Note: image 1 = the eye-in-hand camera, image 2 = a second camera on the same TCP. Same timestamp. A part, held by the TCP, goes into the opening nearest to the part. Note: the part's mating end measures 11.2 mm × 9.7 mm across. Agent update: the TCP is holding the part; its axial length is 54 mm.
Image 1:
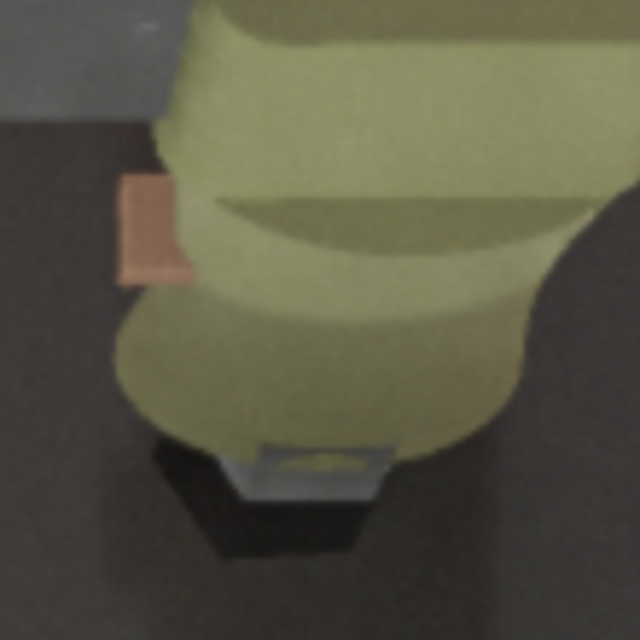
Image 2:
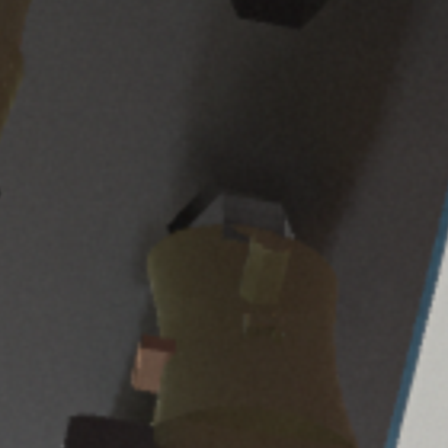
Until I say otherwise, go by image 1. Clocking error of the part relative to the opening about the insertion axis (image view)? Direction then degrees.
CW 2 deg

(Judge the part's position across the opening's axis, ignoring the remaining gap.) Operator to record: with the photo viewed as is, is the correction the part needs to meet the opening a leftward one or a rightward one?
Leftward

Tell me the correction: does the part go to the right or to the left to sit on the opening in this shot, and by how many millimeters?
To the left, 1.2 millimeters

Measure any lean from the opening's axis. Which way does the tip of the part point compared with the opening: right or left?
Left

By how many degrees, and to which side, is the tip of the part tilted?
6° to the left

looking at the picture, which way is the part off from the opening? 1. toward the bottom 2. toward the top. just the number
2

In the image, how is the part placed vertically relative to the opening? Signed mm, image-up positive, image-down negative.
+1.5 mm
